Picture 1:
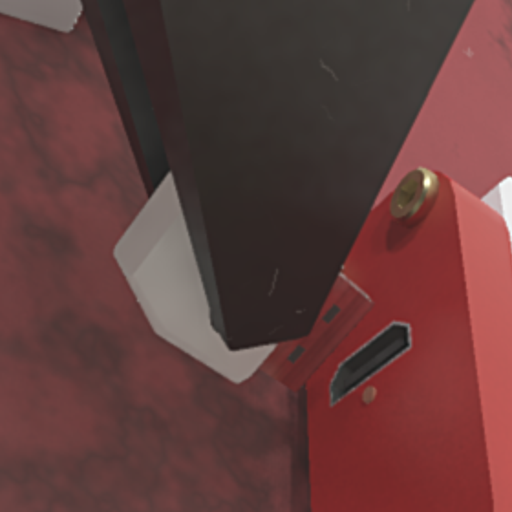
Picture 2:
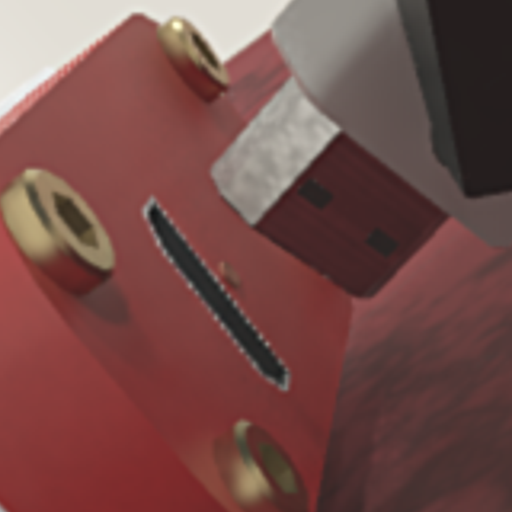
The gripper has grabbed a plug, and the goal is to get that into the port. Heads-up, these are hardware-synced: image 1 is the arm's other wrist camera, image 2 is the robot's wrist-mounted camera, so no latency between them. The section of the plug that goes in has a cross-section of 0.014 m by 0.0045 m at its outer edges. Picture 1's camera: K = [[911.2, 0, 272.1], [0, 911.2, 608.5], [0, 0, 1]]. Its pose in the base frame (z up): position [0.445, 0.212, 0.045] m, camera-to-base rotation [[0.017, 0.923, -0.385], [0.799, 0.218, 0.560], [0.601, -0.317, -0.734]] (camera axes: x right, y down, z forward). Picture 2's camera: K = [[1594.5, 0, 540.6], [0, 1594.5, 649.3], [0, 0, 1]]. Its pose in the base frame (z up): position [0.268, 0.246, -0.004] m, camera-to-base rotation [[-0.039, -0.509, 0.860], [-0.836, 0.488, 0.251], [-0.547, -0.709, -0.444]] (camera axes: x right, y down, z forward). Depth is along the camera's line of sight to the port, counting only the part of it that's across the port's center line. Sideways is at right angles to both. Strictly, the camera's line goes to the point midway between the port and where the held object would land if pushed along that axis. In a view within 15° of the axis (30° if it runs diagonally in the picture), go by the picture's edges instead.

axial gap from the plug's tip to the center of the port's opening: 6.6 mm
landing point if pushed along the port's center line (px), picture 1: (368, 360)
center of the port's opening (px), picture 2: (217, 301)

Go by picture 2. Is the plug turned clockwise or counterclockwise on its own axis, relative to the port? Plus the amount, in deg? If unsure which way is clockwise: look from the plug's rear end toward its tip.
counterclockwise, 27°
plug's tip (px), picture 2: (296, 246)
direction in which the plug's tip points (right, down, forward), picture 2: [-0.71, 0.63, 0.32]
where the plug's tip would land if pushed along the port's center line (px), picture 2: (217, 300)
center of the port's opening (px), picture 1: (367, 360)
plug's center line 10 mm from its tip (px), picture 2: (398, 135)
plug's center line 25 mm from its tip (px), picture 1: (178, 228)

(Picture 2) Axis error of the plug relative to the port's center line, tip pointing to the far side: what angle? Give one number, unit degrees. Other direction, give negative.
+1
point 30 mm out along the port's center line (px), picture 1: (162, 258)
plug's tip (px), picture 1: (328, 340)

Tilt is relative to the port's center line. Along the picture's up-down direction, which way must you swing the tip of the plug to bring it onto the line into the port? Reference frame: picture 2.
Upward

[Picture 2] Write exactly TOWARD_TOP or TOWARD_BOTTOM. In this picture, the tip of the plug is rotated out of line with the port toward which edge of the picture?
TOWARD_BOTTOM
